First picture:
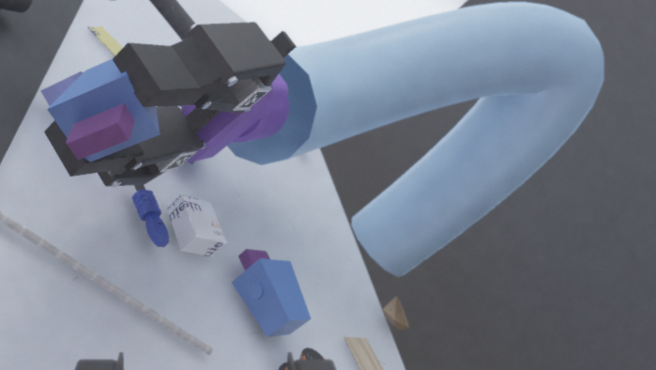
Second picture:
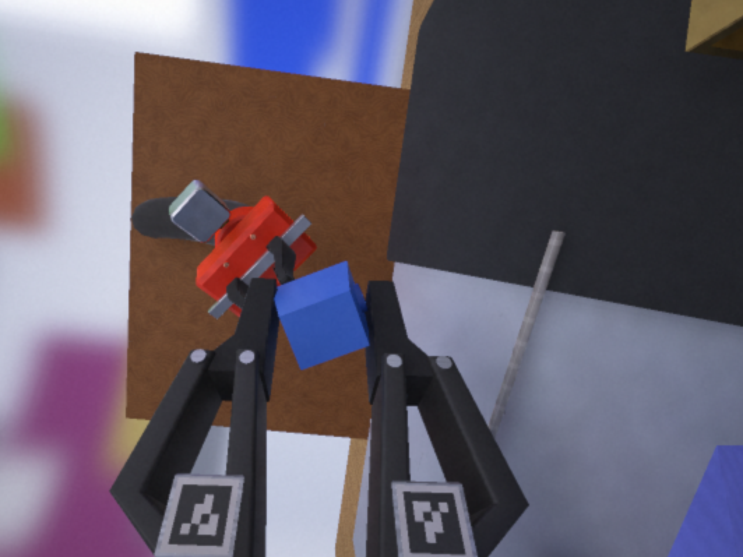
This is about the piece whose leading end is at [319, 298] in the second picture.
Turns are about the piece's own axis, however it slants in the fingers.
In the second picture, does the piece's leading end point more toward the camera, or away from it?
Away
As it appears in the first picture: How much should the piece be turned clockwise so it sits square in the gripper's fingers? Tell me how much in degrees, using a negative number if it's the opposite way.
-21.7
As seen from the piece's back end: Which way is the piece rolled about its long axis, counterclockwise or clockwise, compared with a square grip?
Counterclockwise
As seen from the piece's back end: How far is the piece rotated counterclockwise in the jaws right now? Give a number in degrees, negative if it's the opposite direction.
21.7
